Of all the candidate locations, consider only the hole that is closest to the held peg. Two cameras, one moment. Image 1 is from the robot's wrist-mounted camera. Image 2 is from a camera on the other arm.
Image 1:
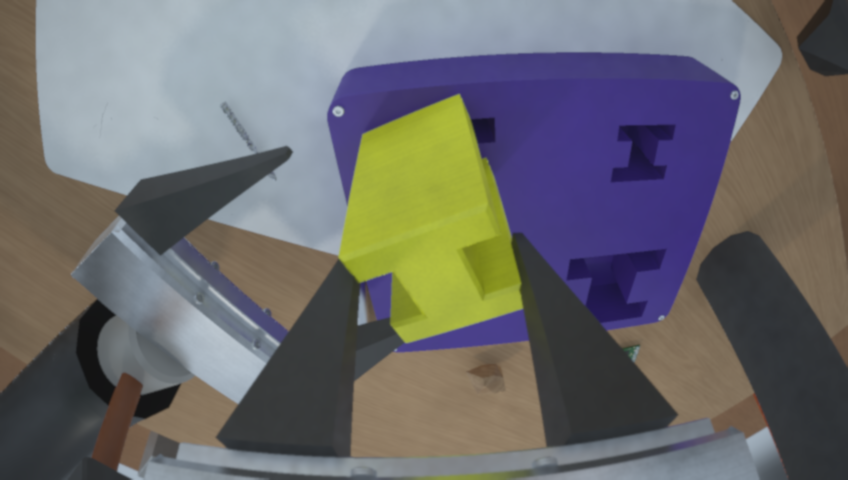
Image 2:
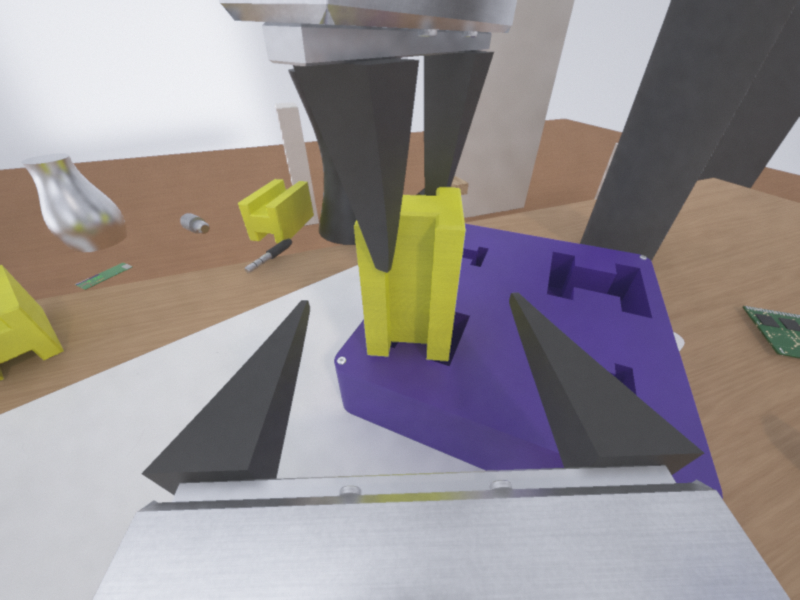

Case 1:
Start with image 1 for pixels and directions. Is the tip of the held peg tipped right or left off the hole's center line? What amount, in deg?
0°

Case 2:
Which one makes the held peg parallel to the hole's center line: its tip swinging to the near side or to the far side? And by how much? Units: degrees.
0°

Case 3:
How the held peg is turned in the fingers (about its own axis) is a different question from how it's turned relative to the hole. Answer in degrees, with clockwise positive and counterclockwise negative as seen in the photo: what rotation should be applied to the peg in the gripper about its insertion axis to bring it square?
+22°

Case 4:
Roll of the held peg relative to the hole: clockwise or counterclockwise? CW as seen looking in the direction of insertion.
counterclockwise

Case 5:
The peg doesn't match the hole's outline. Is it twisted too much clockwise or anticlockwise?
anticlockwise

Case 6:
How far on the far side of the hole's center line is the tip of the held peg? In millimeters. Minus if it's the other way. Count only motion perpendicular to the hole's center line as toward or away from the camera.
-7

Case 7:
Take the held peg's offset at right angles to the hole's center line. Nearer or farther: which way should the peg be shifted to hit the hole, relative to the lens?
Farther
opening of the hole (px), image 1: [446, 166]
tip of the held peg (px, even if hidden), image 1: [430, 154]
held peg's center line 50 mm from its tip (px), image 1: [436, 231]
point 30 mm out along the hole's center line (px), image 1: [451, 208]
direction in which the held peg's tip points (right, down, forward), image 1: [-0.03, -0.64, 0.77]
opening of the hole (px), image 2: [425, 328]
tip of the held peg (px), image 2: [410, 331]
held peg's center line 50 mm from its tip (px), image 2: [411, 253]
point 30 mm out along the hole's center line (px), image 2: [427, 285]
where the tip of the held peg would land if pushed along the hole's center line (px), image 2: [410, 331]
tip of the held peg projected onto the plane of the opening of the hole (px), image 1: [430, 154]
